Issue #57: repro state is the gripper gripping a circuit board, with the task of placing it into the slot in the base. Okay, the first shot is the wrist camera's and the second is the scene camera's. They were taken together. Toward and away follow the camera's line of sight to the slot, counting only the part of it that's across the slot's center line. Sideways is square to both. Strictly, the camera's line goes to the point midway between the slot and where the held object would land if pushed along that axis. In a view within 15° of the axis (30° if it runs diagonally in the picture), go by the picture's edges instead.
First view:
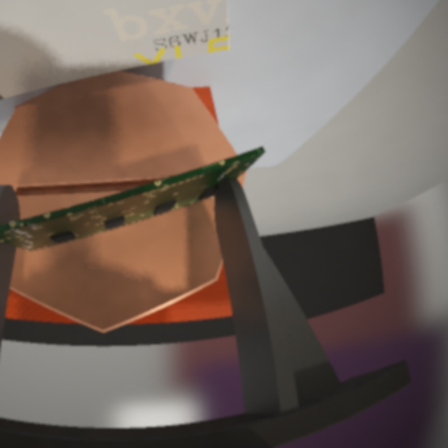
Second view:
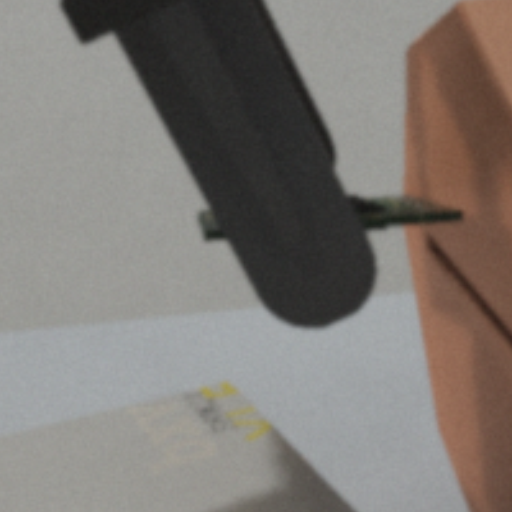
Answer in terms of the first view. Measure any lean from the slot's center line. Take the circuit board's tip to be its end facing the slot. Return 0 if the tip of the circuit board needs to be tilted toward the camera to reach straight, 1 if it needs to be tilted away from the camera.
0
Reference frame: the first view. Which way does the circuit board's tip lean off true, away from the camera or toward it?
Away
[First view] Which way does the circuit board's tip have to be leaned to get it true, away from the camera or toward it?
Toward
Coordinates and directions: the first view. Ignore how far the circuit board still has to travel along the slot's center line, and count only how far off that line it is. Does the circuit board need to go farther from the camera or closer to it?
Farther from the camera, by 16.1 mm.
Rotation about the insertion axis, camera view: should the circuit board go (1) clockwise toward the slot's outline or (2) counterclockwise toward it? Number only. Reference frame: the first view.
1
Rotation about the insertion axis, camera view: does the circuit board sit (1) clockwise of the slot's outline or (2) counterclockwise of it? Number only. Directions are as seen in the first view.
2
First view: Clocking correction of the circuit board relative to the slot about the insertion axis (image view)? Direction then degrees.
CW 15 deg
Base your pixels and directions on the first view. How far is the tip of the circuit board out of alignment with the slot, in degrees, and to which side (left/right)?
5 degrees, left
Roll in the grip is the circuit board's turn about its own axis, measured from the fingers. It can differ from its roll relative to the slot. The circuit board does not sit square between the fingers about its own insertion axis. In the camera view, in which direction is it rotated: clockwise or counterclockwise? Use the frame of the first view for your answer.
Counterclockwise
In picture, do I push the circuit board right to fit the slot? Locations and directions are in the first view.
No
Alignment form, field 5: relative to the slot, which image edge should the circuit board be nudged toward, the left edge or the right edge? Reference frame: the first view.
Left edge
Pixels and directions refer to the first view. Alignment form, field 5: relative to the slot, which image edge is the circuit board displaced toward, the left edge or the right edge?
Right edge
